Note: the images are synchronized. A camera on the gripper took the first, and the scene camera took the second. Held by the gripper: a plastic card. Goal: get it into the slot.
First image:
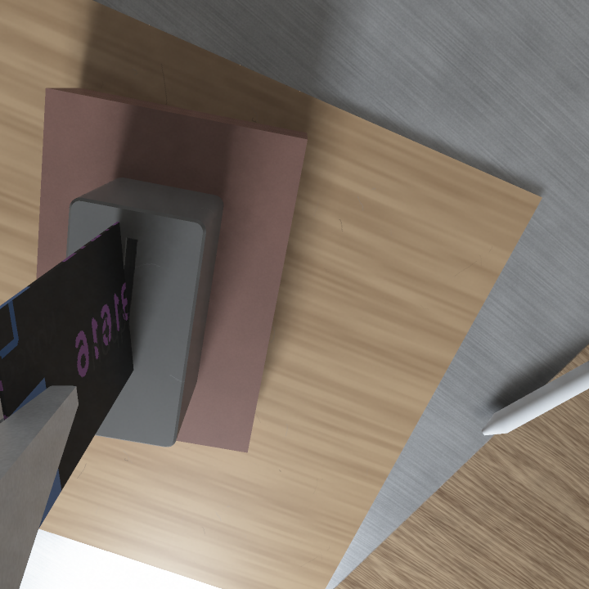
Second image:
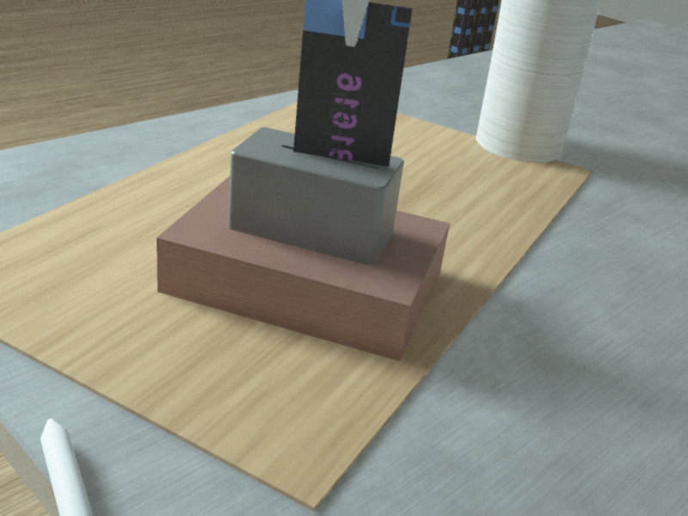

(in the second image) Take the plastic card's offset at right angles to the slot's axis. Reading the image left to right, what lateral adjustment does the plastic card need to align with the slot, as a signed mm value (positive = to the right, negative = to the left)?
-6 mm
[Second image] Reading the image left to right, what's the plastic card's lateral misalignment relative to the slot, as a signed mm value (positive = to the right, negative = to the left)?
+6 mm
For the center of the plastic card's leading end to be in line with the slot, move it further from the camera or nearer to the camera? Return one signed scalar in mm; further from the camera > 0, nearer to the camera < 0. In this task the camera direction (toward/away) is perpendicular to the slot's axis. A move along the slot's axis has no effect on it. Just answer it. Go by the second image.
+2
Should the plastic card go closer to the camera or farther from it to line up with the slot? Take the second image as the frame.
Farther
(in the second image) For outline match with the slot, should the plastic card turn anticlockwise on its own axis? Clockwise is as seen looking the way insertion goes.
no
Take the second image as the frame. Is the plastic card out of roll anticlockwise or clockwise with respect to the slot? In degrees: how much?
anticlockwise, 11 degrees
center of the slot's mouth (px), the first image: (123,316)
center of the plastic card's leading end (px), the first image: (125,299)
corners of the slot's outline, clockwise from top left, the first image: (126,238), (136,240), (121,388), (112,387)
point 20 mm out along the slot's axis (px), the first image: (106,339)
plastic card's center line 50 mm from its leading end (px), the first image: (72,362)
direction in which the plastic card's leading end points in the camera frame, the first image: [0.01, -0.33, 0.94]
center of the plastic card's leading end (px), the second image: (341,159)
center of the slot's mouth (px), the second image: (329,156)
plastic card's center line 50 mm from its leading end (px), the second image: (351,71)
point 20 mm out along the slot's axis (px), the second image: (333,122)
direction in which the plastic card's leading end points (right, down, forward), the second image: [-0.11, 0.86, 0.50]
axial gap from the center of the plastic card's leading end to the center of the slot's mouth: 0 mm
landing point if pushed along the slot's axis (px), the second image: (341,159)
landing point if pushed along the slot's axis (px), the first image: (125,298)
